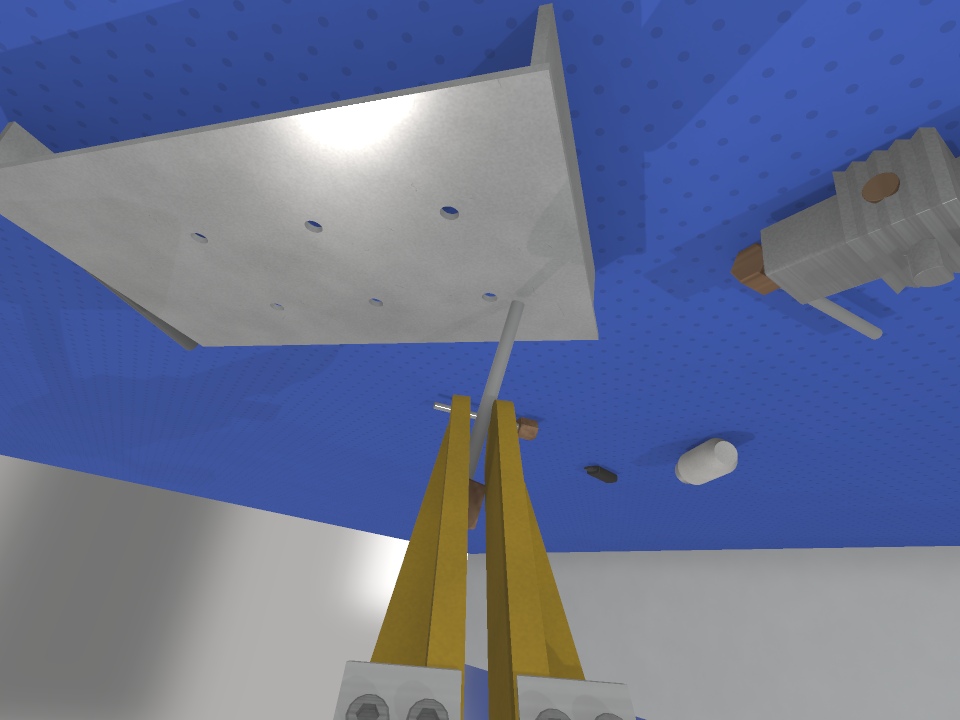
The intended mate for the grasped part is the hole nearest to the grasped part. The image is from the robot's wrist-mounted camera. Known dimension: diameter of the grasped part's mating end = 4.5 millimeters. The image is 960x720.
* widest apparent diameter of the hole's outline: 16 px
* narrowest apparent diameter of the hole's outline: 8 px

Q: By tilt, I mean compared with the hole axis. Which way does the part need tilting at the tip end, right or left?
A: Left

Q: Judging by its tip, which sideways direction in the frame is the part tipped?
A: Right
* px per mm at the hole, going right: 3.0
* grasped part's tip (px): (518, 303)
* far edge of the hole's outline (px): (489, 301)
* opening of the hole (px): (489, 297)

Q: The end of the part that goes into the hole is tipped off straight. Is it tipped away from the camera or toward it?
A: toward
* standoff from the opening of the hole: 2.9 mm
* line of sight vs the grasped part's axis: 64 deg
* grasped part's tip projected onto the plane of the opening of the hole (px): (518, 296)
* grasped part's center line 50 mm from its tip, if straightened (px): (499, 451)

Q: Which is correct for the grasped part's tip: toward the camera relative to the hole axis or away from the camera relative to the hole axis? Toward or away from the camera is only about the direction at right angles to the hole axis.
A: toward

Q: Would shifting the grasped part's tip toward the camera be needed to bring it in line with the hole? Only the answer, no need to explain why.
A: no
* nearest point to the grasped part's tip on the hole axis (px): (488, 304)
